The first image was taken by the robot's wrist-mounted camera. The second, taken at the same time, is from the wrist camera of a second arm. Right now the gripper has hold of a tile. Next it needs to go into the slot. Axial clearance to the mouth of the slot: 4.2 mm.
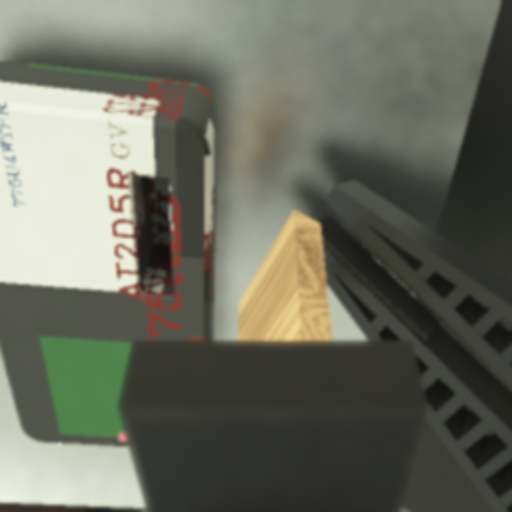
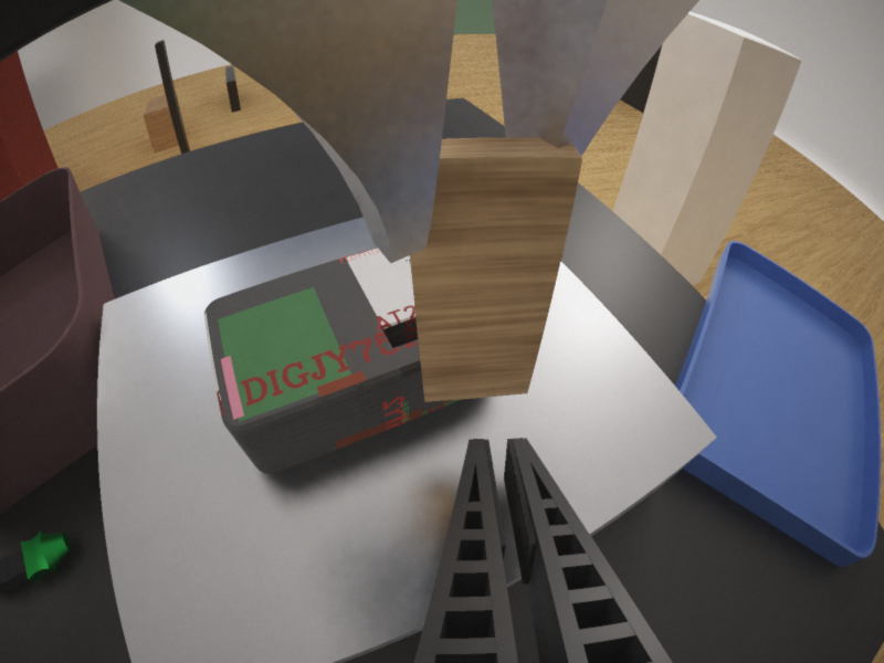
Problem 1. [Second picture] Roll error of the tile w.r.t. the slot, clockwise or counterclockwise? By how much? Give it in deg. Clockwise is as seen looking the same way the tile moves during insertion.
23 degrees clockwise
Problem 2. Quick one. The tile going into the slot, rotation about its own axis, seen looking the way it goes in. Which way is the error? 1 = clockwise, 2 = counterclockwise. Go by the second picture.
1
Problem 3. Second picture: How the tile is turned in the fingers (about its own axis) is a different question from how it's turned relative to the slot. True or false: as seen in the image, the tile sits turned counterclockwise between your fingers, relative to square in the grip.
False
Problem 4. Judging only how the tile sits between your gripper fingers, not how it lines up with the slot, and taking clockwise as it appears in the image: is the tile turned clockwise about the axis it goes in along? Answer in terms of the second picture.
Yes
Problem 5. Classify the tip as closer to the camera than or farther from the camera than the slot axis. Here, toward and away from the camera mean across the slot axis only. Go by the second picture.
Closer
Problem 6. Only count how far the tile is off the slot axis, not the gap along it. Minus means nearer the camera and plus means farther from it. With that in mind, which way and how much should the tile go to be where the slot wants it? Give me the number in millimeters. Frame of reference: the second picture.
+23.4 mm
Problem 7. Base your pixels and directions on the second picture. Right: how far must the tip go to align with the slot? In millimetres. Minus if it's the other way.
-13.9
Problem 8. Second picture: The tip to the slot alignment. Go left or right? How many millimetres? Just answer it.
13.9 mm left
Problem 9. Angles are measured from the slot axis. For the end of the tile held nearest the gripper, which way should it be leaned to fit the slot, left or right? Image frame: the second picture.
right
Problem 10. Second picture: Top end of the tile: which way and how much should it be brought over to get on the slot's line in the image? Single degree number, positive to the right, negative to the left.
4°
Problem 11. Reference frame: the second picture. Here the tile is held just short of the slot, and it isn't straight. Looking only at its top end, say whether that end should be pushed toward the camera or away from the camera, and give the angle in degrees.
Away from the camera, 2°
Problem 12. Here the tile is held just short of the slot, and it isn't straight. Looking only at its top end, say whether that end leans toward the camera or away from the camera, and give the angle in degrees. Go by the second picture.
Toward the camera, 2°
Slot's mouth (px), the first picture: (153, 240)
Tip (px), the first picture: (277, 265)
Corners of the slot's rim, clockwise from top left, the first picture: (130, 175), (169, 179), (172, 297), (139, 294)
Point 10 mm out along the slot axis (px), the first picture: (147, 262)
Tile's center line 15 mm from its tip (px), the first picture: (278, 305)
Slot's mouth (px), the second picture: (429, 322)
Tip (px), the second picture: (475, 387)
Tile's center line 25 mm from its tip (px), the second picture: (480, 322)
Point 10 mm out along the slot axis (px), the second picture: (430, 298)
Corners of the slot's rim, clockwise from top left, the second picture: (382, 328), (463, 300), (476, 317), (392, 347)
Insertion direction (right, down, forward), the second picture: [-0.05, 0.65, 0.76]
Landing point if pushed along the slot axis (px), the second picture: (473, 396)
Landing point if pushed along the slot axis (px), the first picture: (277, 256)
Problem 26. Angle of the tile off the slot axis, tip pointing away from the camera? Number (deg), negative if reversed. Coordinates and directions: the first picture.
-5
